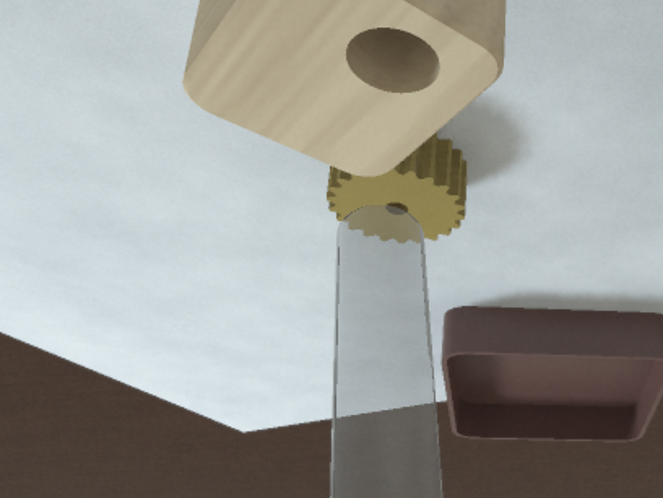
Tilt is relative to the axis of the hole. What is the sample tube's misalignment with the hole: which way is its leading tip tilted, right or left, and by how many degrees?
Left, 4 degrees

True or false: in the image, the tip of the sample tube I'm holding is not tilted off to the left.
False

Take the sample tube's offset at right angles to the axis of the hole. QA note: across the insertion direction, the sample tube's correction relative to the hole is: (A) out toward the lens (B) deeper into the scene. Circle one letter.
A

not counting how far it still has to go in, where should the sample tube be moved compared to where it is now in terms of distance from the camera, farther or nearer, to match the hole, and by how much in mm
nearer, 5 mm

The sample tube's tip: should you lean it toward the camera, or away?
toward

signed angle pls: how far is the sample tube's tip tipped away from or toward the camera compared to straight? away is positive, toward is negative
+19°

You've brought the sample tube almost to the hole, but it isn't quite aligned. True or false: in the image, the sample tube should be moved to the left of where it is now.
True

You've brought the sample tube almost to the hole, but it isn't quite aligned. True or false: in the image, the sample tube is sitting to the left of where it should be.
False
